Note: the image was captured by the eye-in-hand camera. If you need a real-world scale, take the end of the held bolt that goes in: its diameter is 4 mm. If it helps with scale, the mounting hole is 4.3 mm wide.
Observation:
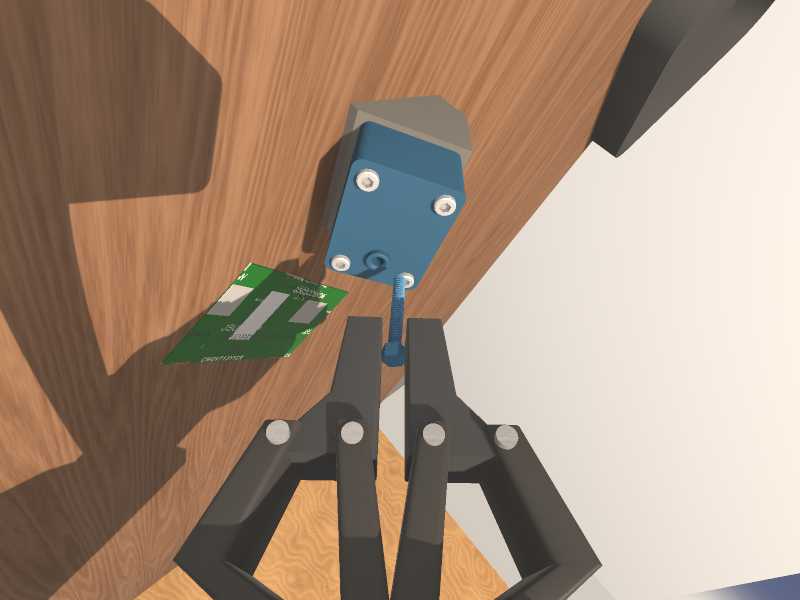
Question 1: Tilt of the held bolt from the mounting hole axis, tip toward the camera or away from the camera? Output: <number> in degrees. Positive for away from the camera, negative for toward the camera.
2
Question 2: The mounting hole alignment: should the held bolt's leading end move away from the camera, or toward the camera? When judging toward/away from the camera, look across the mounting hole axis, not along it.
Away
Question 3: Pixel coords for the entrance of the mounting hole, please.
(377, 263)
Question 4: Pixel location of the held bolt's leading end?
(399, 279)
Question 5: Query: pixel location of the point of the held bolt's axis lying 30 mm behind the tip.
(393, 355)
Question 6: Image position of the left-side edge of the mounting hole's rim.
(371, 262)
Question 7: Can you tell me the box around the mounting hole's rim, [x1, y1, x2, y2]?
[371, 258, 383, 267]
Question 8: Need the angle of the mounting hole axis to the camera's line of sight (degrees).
44°
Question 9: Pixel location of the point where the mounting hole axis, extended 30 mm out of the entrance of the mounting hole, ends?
(369, 334)
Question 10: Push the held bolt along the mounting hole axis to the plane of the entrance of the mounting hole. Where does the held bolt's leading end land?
(400, 260)
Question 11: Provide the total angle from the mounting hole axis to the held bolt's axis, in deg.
3°
